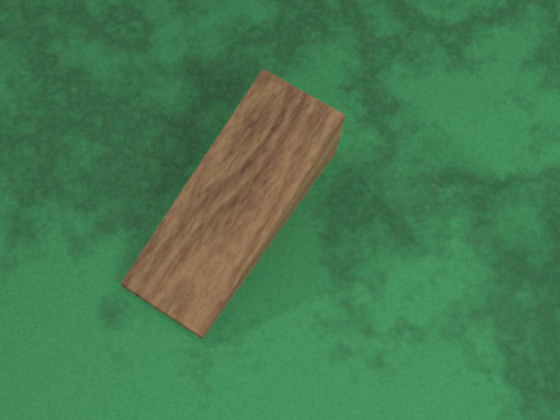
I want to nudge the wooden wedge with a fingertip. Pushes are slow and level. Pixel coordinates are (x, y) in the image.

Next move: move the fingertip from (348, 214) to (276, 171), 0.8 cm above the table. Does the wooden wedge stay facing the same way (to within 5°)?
No.
